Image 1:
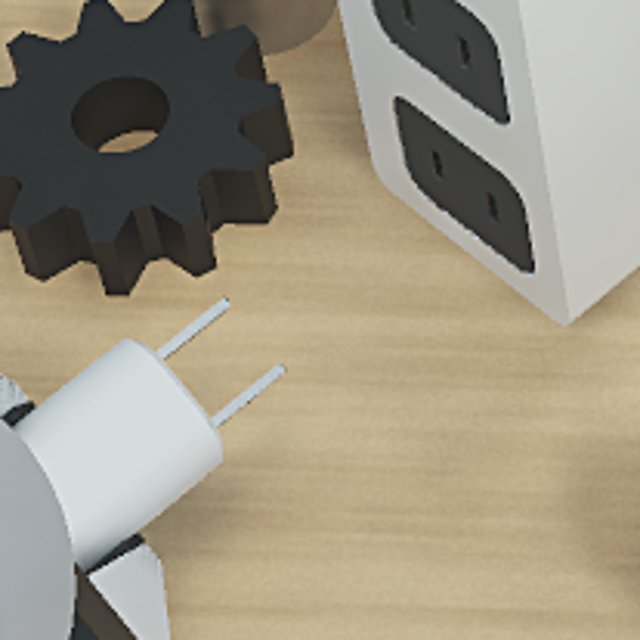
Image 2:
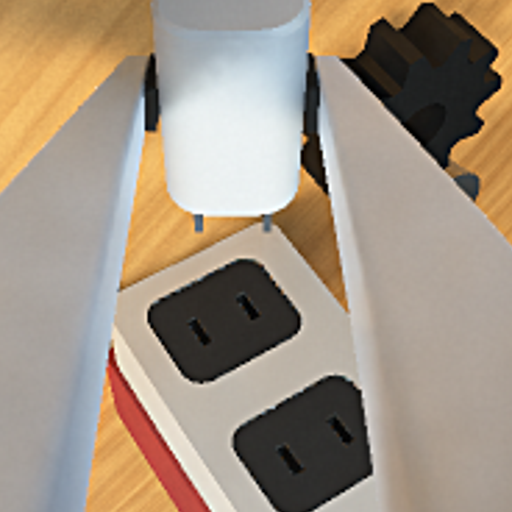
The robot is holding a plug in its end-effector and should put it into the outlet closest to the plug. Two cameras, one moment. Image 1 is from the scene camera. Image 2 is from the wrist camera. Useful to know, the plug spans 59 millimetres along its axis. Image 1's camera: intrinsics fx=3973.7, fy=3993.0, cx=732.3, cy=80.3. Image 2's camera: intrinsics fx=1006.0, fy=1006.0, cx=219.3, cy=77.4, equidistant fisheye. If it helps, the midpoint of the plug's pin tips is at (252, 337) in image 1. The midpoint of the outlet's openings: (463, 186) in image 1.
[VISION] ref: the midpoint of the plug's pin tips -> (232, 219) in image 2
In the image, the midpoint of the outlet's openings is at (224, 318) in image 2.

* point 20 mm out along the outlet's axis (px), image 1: (367, 263)
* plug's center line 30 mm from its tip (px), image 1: (98, 461)
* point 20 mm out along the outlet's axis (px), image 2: (223, 270)
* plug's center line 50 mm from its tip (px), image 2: (231, 24)
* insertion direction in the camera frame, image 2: [0.01, 0.70, 0.72]
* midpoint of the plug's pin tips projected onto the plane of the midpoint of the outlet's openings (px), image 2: (232, 331)
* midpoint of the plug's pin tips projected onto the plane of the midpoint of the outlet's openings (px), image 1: (461, 171)

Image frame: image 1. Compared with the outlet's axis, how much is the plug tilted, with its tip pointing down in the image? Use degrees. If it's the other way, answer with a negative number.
0

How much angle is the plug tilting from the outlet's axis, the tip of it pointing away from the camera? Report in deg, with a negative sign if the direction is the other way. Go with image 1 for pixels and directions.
0

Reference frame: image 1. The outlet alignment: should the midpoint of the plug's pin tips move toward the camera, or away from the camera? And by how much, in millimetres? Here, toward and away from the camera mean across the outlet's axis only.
away, 3.3 mm

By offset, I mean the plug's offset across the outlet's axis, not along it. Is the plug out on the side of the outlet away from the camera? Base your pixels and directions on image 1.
No

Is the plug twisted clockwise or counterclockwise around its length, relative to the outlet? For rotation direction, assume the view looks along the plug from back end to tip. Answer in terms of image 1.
clockwise

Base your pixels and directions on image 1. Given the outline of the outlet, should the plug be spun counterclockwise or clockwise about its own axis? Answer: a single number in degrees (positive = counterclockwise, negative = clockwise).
32
